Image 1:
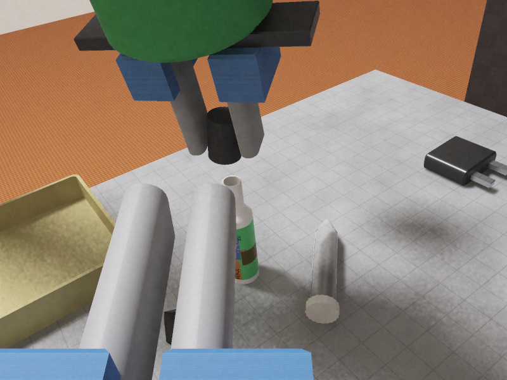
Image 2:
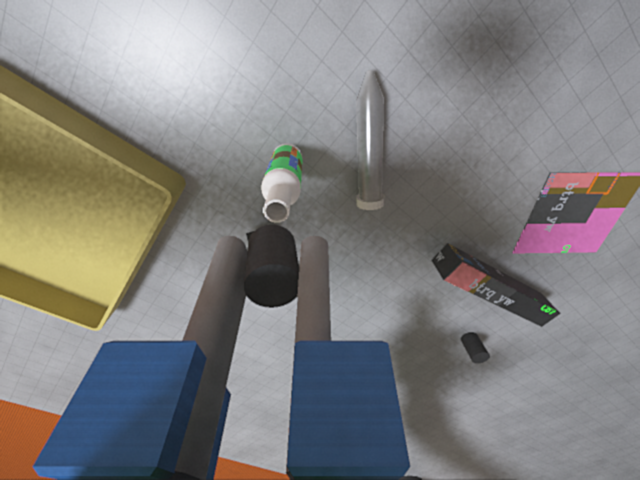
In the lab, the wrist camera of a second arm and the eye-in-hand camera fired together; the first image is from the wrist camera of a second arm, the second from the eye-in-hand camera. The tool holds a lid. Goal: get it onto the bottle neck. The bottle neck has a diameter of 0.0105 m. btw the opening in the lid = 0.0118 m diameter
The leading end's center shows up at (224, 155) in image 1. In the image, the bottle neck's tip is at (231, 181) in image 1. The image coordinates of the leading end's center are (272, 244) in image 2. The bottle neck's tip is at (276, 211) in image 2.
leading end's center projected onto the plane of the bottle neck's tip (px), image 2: (277, 219)
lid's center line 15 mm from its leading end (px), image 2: (272, 270)
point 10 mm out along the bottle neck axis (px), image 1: (229, 165)
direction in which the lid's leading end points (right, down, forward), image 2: [-0.16, -0.53, 0.83]
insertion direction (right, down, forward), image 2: [-0.03, -0.54, 0.84]
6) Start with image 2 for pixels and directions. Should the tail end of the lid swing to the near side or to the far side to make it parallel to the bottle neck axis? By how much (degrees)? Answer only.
2.1° to the far side
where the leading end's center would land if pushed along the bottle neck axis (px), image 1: (229, 185)
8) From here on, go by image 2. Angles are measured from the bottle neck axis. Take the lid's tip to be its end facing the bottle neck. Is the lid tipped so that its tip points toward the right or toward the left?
Its tip points toward the left.
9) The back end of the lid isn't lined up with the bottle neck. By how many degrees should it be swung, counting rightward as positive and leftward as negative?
-6.8°
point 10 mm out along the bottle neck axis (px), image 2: (273, 223)
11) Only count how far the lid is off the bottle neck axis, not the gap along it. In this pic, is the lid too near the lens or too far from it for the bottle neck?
Too far
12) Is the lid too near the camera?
No
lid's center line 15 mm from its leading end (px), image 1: (224, 129)
